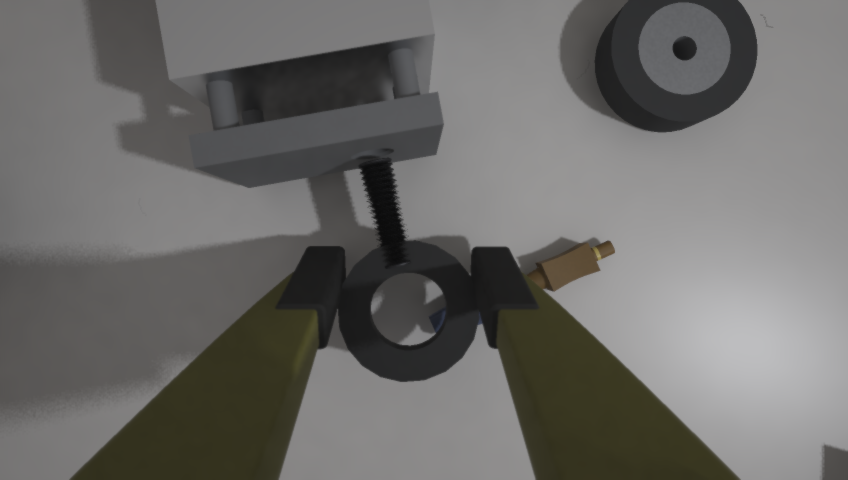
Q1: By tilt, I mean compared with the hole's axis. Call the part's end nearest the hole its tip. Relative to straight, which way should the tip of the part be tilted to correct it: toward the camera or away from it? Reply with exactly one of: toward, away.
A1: away
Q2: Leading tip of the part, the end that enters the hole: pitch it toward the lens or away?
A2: Away
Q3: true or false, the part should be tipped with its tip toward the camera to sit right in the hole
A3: false
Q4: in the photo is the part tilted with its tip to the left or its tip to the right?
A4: left
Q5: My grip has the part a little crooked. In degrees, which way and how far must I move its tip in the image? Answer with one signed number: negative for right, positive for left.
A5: -3°
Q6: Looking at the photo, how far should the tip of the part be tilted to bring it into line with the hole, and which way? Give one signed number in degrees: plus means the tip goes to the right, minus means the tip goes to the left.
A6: 3°
